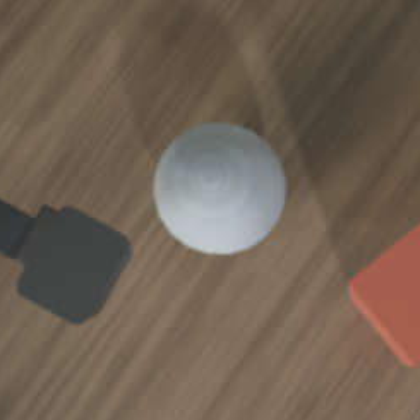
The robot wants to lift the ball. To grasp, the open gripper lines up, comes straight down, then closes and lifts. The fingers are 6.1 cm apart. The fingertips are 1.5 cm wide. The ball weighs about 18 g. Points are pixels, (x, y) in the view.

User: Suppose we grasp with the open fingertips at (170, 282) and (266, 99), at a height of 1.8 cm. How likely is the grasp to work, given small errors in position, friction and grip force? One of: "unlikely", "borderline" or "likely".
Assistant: likely
